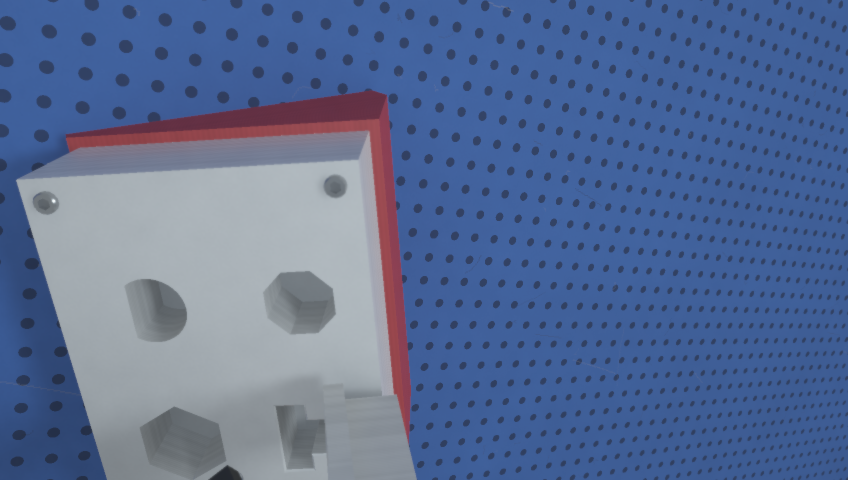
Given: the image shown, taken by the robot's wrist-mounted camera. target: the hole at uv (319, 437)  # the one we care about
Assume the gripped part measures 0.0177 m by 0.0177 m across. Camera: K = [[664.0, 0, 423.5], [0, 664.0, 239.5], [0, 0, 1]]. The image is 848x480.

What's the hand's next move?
Tilt the gripped part's back end 11° left, pivoting on its tip. Twist it 5° counterclockwise, as seen from its back end. Shift the gripped part 8.9 mm left and 13.7 mm away from the camera. Then guide it straight in.
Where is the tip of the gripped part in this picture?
[360, 411]
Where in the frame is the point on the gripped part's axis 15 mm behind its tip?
[367, 453]
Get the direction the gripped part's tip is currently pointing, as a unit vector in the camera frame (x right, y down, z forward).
[-0.18, -0.39, 0.90]
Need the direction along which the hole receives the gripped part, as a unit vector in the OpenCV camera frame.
[0.01, -0.38, 0.93]
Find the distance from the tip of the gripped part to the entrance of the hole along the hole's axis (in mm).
4.5
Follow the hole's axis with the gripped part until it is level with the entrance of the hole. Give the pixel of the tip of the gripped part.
[362, 400]
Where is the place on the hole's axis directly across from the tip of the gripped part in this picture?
[316, 449]
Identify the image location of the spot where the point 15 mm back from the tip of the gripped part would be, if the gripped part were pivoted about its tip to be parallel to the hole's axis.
[354, 452]
